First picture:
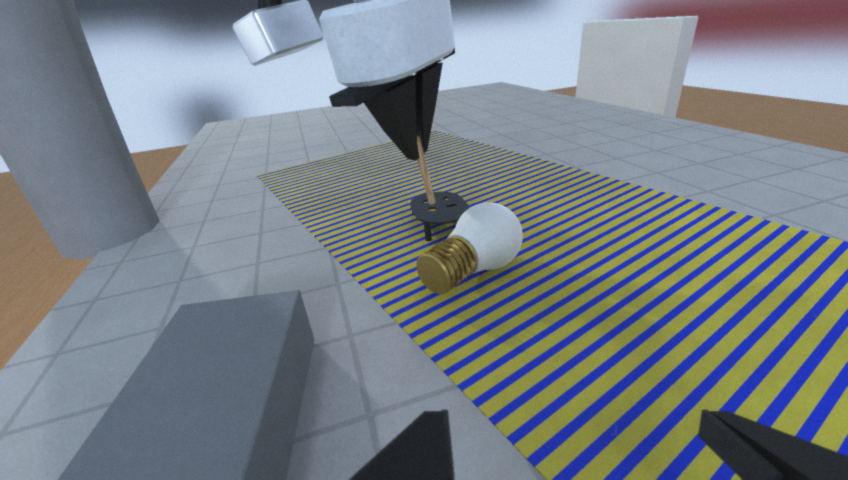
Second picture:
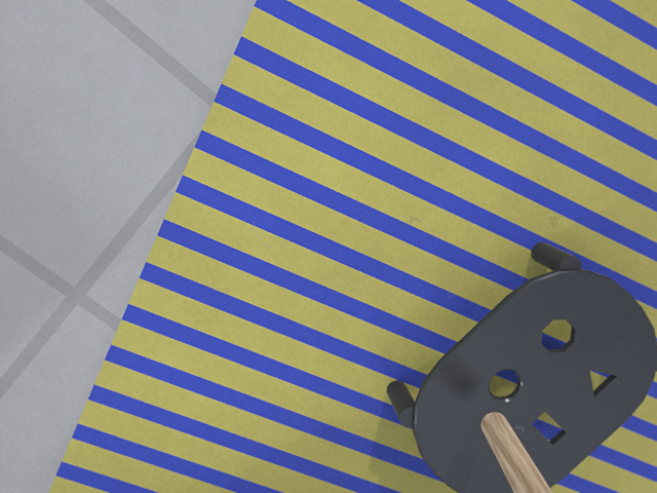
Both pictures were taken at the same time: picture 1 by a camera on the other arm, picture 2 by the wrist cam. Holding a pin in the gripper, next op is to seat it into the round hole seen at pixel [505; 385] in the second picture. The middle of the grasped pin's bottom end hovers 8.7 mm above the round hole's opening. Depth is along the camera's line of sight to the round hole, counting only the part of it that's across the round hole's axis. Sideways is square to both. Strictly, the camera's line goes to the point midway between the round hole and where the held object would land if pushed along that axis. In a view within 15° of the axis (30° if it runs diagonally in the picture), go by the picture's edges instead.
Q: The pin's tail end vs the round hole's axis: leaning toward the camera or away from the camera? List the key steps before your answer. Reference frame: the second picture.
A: Leading end at [494, 424]
20 mm back along its center line: [522, 474]
If it were straight, that would be at [539, 484]
The difference has a component of 16.0 px toward the camera
At about 4.87 px/mm, that's 16.0 / 4.87 = 3.3 mm
Its tail end leans asin(3.3 / 20) = 9° that way, so its leading end points away from the camera
So: toward
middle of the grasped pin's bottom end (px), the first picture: [432, 202]
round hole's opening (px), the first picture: [432, 208]
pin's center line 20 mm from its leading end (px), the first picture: [426, 178]
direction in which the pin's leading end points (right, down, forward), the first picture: [0.23, 0.80, 0.55]
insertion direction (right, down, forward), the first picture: [0.08, 0.87, 0.49]
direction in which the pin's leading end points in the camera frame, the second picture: [0.03, -0.14, 0.99]
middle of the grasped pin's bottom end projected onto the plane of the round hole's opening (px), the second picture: [478, 404]
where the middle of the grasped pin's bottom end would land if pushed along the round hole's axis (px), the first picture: [433, 212]
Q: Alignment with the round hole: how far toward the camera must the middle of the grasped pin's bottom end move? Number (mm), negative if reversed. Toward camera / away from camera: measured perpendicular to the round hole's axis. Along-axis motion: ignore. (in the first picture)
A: -7.2
